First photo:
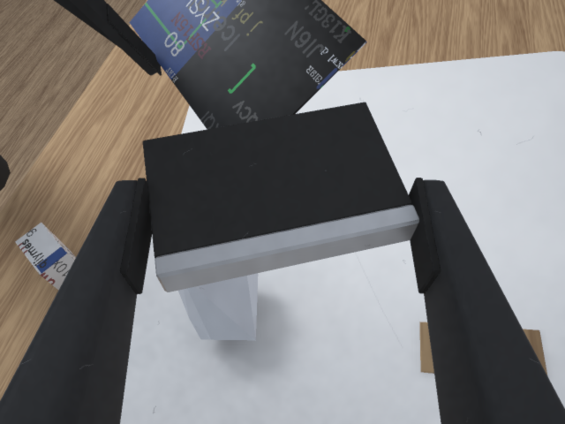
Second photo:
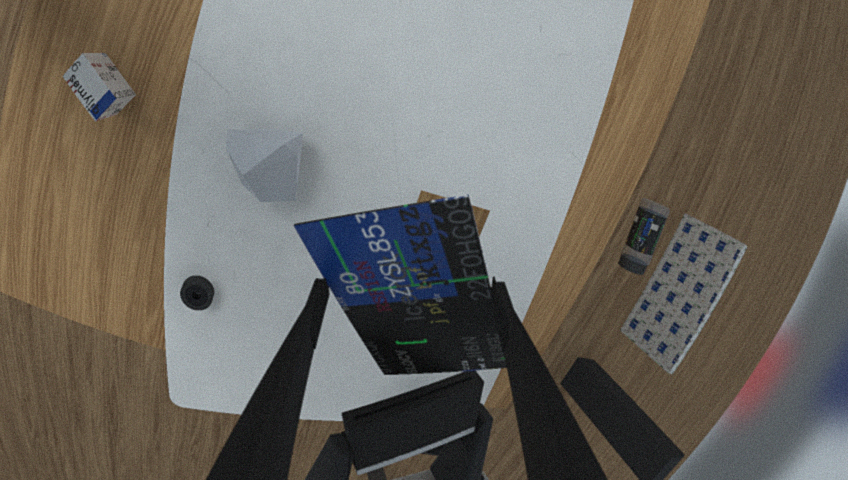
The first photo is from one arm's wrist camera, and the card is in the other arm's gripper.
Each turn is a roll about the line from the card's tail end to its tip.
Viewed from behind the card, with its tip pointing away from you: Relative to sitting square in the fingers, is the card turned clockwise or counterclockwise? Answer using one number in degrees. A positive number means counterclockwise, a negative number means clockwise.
-7.0

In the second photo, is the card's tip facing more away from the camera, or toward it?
Away

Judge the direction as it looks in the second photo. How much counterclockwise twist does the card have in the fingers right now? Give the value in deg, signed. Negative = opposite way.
-7.0

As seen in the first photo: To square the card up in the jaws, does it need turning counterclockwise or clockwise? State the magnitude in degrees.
Clockwise, 7.0°

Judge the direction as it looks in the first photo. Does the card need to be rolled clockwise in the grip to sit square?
Yes
